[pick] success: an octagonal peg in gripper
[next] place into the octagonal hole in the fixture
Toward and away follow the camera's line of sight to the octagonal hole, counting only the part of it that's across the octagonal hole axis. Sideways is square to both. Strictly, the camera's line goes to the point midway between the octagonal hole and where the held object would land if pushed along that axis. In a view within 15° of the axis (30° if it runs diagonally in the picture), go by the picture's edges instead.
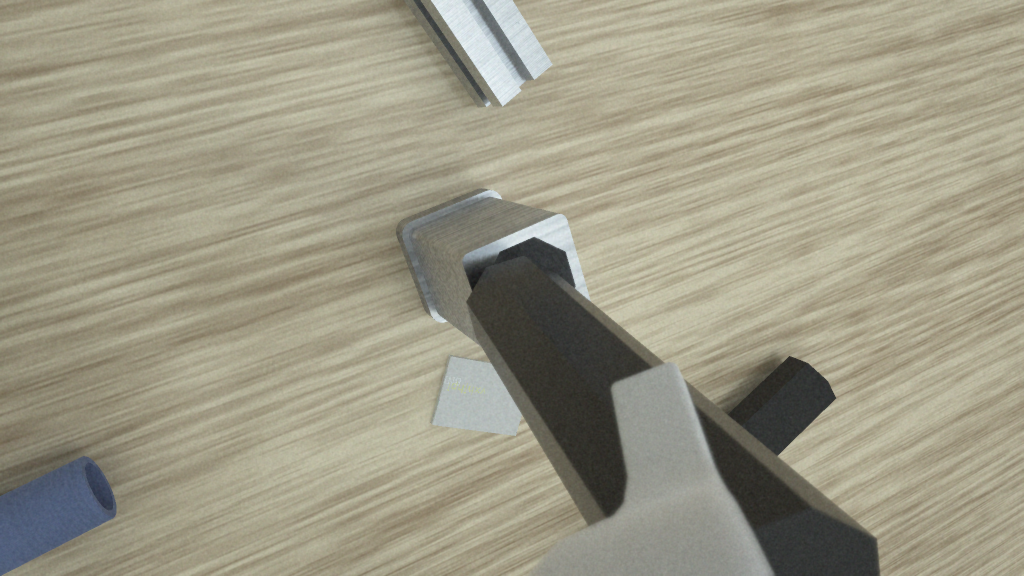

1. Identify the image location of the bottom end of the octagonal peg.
(516, 305)

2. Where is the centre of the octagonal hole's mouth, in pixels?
(530, 287)

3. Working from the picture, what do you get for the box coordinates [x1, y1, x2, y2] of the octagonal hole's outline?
[485, 239, 574, 334]

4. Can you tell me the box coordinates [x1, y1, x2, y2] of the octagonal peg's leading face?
[467, 257, 563, 352]

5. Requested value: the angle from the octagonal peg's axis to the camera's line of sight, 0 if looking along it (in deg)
22.3 degrees

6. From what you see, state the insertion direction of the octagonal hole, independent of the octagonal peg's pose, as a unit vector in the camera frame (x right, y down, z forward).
[-0.40, -0.20, 0.89]

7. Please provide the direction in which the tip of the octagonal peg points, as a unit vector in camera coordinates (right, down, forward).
[-0.24, -0.27, 0.93]

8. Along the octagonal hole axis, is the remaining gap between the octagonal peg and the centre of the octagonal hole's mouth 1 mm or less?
no

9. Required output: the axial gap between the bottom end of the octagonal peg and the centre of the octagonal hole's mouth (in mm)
6.0 mm

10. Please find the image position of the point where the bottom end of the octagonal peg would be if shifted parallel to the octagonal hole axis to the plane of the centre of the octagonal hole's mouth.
(506, 300)

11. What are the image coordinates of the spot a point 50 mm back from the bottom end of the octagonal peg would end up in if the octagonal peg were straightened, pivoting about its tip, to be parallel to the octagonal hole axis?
(625, 365)

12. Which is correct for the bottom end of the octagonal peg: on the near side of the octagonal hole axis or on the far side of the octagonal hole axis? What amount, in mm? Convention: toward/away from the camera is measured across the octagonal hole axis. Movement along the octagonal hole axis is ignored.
near side, 4.4 mm

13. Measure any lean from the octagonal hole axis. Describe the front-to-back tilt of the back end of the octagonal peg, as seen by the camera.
Leaning toward the camera

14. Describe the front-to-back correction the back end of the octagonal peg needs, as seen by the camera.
Leaning away from the camera

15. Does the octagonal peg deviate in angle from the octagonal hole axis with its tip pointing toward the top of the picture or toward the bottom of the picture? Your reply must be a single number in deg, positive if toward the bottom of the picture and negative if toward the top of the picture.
-7.3

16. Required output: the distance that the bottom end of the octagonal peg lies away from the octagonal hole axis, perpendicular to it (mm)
7.2 mm
